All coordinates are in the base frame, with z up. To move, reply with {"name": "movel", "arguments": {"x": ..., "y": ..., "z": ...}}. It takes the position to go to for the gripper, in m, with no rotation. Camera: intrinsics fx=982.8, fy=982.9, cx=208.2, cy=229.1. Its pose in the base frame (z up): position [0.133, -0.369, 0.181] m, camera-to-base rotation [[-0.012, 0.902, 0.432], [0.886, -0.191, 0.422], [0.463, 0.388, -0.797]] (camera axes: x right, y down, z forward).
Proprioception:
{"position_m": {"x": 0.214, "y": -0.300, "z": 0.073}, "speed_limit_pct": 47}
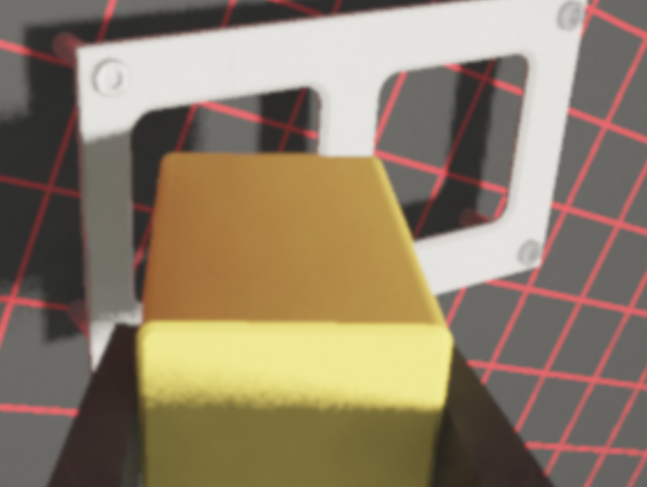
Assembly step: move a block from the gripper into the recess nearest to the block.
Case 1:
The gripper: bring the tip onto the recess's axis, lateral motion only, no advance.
{"name": "movel", "arguments": {"x": 0.215, "y": -0.294, "z": 0.073}}
